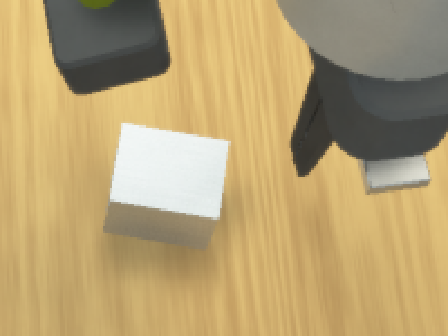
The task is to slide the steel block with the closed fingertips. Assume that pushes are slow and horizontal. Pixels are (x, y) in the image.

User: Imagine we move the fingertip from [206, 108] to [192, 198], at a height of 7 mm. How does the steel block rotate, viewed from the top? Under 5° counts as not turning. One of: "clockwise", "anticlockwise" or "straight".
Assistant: clockwise
